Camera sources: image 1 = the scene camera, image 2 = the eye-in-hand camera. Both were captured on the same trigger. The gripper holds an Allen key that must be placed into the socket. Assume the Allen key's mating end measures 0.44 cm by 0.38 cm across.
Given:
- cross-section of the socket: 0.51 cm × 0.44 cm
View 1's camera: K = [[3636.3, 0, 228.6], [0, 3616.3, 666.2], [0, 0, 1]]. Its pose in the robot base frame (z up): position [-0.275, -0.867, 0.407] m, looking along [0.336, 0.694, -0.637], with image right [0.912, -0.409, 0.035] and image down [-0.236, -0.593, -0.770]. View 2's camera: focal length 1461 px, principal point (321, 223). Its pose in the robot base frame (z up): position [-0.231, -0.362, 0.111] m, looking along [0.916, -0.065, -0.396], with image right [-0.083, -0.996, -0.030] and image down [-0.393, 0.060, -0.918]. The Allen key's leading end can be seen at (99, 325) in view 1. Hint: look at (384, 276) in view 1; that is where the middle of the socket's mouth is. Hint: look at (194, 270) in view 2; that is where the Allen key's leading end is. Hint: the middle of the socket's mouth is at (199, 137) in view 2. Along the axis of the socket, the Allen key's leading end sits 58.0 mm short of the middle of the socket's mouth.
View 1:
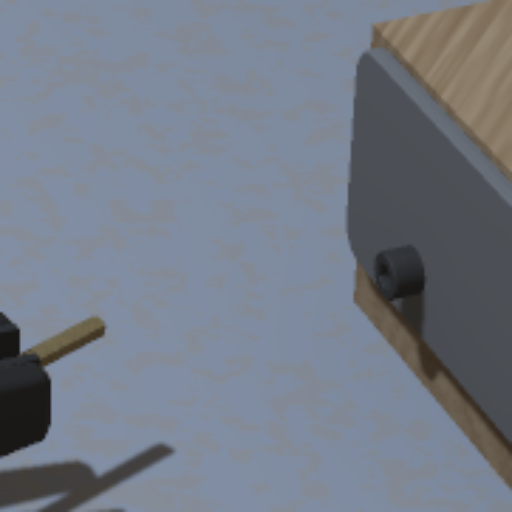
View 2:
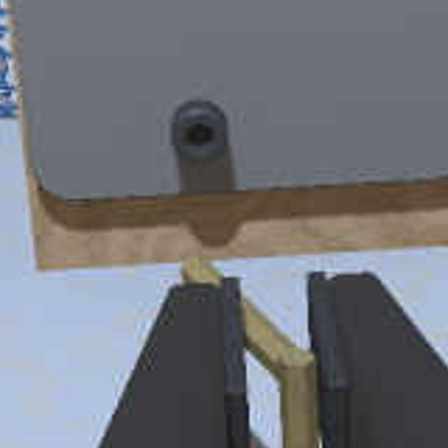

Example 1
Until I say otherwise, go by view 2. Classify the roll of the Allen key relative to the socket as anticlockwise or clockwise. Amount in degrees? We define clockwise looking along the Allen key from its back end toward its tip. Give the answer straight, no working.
0°

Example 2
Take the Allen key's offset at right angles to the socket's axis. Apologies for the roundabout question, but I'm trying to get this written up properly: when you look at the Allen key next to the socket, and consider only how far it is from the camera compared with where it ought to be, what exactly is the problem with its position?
It's too close to the camera

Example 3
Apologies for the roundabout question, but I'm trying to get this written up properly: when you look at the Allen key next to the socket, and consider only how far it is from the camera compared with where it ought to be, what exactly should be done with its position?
Move it farther from the camera

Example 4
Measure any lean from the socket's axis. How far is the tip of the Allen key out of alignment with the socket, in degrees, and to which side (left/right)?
21 degrees, left
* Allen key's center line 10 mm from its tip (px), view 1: (59, 345)
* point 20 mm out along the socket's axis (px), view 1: (288, 297)
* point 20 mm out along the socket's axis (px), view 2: (200, 181)
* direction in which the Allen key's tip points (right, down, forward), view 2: [-0.44, -0.34, 0.83]
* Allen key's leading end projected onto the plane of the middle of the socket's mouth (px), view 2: (192, 124)
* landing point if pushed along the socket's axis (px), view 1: (382, 262)
